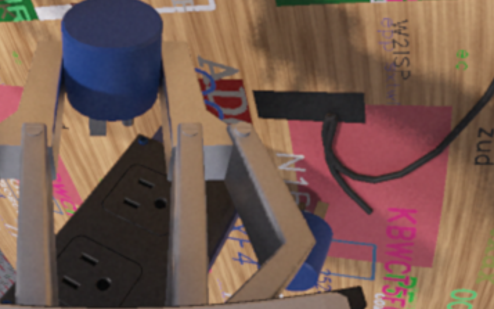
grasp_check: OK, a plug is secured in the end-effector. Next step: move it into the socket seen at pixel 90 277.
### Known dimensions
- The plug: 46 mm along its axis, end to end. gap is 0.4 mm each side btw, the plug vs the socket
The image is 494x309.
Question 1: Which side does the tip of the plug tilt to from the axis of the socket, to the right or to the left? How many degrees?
left, 2°
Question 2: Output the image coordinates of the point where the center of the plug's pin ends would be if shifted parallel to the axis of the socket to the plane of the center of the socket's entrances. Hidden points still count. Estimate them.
[115, 196]
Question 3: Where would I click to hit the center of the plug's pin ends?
[112, 123]
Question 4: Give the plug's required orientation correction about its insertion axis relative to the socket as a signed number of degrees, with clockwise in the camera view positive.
32°
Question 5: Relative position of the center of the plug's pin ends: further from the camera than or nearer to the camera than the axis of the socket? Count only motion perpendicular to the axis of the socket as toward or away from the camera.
further
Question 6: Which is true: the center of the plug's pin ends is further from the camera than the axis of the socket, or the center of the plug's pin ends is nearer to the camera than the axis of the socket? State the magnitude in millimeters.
further, 39.2 mm
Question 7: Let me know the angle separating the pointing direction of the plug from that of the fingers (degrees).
90°
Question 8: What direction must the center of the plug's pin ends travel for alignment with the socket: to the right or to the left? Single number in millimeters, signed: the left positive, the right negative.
+12.8
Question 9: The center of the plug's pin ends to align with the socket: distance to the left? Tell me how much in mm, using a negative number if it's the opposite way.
+12.8
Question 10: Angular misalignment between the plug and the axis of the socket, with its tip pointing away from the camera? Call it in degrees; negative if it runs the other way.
+1
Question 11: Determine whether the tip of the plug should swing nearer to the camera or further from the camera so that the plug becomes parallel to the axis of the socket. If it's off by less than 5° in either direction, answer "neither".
neither
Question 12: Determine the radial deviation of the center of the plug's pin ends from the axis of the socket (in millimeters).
41.3 mm
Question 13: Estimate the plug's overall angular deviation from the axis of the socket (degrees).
2°
